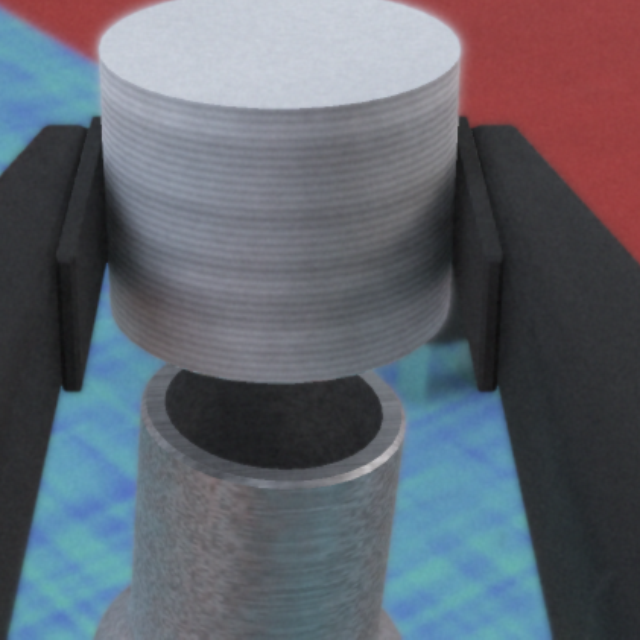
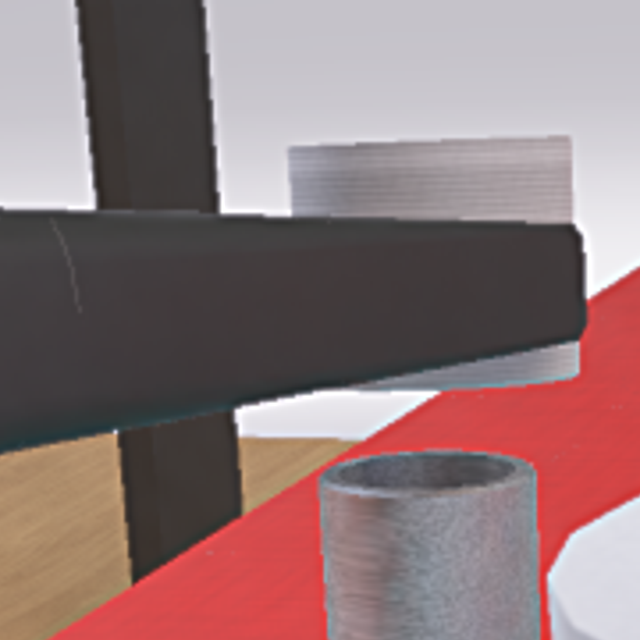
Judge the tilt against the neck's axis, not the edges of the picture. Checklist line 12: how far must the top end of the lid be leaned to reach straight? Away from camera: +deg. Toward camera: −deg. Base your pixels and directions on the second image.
-5°

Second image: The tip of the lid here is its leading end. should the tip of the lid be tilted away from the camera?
yes

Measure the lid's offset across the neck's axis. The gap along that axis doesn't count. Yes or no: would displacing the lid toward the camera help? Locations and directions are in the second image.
Yes

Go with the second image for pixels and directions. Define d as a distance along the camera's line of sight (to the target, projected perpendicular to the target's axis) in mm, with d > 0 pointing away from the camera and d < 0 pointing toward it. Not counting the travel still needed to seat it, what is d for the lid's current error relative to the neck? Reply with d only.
1.4

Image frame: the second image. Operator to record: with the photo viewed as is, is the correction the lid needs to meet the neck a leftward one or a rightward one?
Leftward

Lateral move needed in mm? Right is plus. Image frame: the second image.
-1.6 mm
